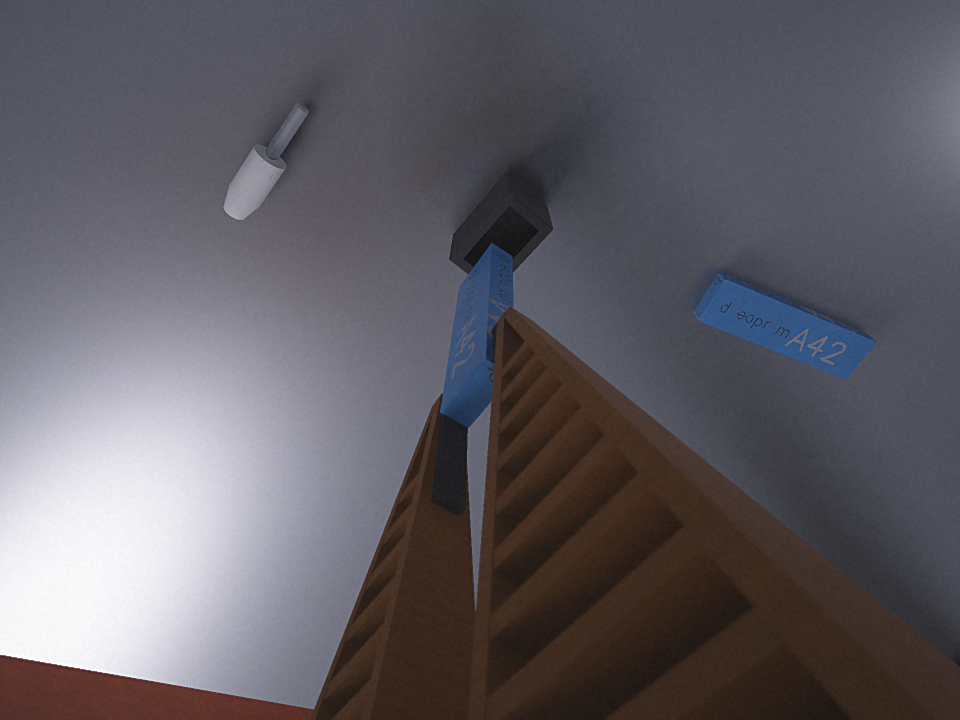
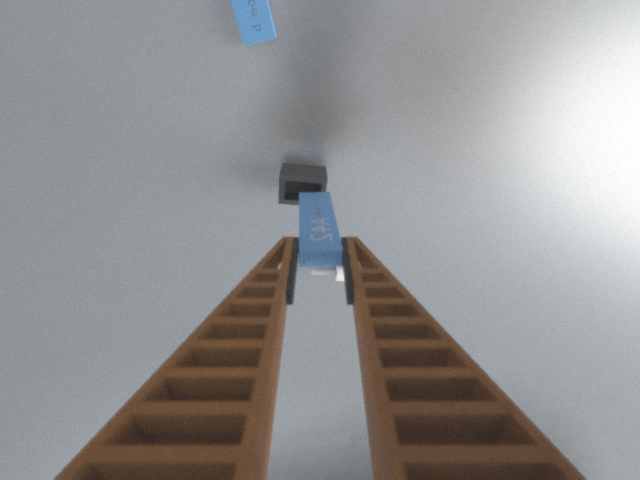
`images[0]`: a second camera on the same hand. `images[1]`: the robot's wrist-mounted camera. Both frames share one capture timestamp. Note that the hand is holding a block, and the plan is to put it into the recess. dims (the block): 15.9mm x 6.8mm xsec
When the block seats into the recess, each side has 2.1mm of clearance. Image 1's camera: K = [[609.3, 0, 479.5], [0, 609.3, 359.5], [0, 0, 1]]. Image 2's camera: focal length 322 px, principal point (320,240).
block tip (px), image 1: (485,271)
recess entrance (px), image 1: (500,245)
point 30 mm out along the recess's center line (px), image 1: (502,287)
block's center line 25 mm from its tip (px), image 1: (482,312)
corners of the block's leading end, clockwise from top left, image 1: (491,242), (512,255), (479,299), (459,286)
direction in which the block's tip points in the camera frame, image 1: [0.03, -0.52, 0.85]
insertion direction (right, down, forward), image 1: [0.02, -0.50, 0.86]
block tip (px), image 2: (314,198)
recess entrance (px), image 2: (302,191)
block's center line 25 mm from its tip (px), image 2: (316,218)
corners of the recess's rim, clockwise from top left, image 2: (284,180), (321,183), (319,202), (283,199)
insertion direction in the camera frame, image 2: [-0.03, -0.49, 0.87]
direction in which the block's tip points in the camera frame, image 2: [-0.05, -0.49, 0.87]
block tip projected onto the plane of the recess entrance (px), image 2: (314,192)
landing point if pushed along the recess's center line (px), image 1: (485,261)
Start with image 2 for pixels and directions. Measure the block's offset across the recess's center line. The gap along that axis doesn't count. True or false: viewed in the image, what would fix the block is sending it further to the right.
False
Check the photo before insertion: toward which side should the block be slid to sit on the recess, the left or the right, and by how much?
The left, 6.4 mm
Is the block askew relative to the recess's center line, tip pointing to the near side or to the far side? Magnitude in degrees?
near side, 0.1°
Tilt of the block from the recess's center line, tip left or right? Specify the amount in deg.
left, 1.7°
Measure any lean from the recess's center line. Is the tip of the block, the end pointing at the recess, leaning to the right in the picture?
No
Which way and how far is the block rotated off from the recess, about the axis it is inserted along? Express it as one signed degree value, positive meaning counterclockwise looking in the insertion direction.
+5.5°
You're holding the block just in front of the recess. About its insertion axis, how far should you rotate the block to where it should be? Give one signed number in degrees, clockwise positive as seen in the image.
+5.5°
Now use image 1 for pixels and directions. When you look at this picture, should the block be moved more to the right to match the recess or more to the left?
right
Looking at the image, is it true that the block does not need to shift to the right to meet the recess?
No
